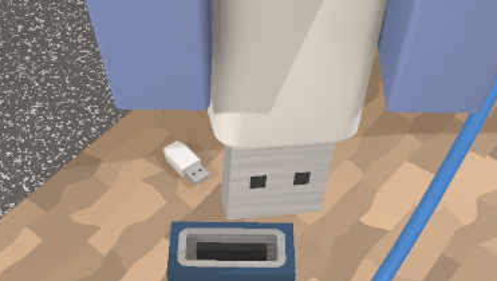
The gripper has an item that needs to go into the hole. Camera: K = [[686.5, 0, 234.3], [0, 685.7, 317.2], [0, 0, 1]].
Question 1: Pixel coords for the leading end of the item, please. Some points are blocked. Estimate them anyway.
[270, 205]
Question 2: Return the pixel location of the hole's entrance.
[231, 247]
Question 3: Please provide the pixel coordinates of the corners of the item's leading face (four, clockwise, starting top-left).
[220, 197], [312, 189], [321, 212], [227, 221]
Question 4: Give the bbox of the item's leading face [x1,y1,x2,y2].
[220, 189, 321, 221]
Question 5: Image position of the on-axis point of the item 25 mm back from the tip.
[296, 8]
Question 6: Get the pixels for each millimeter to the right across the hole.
7.5
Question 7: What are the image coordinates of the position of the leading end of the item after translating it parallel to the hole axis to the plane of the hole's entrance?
[268, 245]
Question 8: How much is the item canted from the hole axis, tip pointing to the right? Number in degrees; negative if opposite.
-3
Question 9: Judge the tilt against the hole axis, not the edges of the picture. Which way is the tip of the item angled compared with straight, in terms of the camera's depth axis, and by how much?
Toward the camera, 4°
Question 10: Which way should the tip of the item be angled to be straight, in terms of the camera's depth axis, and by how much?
Away from the camera, 4°
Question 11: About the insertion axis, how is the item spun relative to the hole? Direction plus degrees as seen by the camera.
CCW 12°
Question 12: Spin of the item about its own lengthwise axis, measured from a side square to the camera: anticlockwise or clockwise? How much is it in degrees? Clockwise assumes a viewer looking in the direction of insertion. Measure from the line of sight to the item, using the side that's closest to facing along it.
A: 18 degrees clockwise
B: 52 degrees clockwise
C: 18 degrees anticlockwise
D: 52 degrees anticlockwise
C
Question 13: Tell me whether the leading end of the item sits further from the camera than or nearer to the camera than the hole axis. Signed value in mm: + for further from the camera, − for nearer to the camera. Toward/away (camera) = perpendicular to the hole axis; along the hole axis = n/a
0.4
